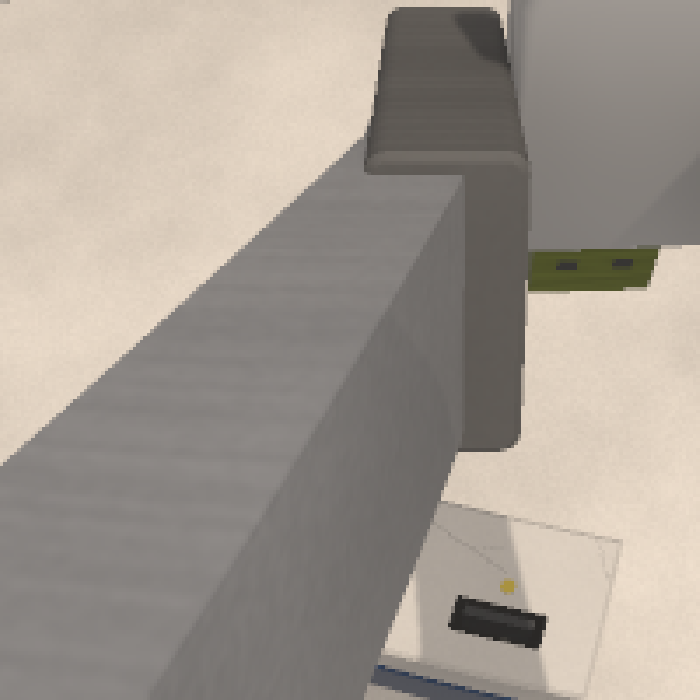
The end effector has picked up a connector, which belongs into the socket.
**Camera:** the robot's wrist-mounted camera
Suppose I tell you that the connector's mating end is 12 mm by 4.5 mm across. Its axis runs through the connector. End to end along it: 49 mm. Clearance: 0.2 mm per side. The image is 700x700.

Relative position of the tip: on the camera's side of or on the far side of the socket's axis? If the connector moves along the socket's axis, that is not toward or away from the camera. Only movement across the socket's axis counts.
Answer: far side
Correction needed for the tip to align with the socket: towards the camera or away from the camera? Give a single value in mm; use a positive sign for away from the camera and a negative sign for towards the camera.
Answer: -26
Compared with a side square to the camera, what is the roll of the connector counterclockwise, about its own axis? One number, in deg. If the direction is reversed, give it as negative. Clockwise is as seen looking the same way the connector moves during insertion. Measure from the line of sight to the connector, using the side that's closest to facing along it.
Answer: +16
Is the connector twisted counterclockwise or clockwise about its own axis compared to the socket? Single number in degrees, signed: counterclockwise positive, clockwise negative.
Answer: +15
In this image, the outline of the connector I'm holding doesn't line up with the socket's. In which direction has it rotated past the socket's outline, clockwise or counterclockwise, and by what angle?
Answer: Counterclockwise, 15°.
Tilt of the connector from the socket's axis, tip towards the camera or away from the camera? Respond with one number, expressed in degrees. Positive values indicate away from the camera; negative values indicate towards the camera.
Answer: 0
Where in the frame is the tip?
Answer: [586, 272]
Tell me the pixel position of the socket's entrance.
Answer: [498, 622]
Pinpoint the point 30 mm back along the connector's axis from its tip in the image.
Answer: [627, 86]
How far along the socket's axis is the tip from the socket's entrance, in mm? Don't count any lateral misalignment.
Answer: Can't tell exactly when looking along the axis: probably 42 to 59 mm. A look from the side would help.
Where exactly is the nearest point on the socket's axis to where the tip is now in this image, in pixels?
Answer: [527, 517]
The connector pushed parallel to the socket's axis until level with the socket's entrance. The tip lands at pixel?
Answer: [543, 449]
